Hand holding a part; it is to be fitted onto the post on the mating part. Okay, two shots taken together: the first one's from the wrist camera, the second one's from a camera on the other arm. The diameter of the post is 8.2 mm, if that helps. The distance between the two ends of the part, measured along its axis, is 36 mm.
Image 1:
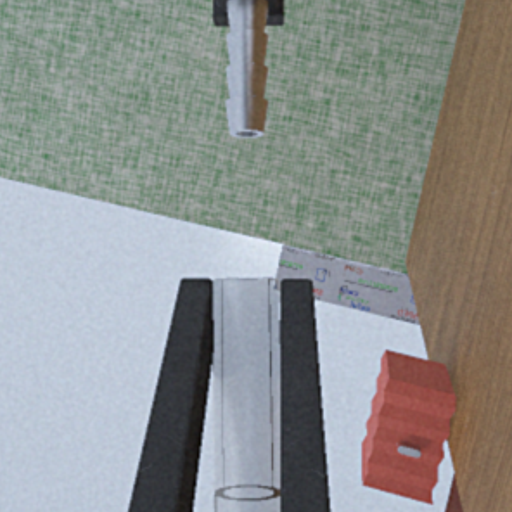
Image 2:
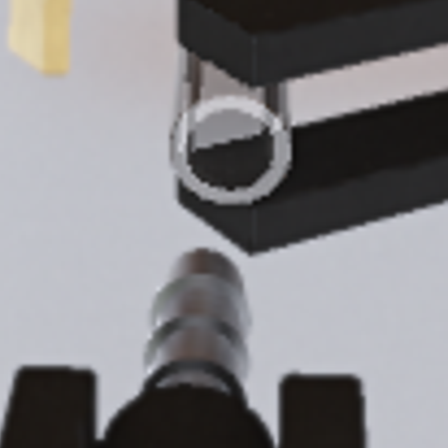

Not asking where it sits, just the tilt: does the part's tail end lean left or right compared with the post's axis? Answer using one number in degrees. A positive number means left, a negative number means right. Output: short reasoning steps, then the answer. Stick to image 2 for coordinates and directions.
Leading end at (230, 150)
10 mm back along its center line: (231, 107)
If it were straight, that would be at (233, 109)
The difference has a component of 2.1 px left
At about 9.95 px/mm, that's 2.1 / 9.95 = 0.2 mm
Its tail end leans asin(0.2 / 10) = 1° that way, so its leading end points right
So: 1
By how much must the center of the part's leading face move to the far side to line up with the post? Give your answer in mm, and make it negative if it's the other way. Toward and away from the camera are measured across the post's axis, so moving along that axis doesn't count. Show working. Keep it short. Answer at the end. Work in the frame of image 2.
Image 2: leading end at (230, 150), post at (203, 283)
Image 1: leading end at (245, 278), post at (246, 134)
Let g be the gap along the axis, d the offset away from image 2's camera, and s the offset to the right in image 2
s ≈ 1.4 mm
In image 2 it looks 12.8 mm out along the axis: 0.47 g - 0.88 d + 0.01 s = 12.8
In image 1 it looks 25.9 mm out along the axis: 0.97 g + 0.03 d - 0.23 s = 25.9
Solving: g = 27.0 mm, d = -0.1 mm
So: 0.1
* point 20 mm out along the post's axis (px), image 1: (245, 240)
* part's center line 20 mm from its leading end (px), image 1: (247, 396)
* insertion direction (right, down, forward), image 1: [0.01, -0.97, 0.23]
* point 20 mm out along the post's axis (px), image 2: (212, 181)
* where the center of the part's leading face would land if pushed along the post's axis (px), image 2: (220, 282)
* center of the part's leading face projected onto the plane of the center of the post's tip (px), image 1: (246, 132)
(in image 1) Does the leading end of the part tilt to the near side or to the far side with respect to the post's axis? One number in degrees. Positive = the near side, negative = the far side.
1
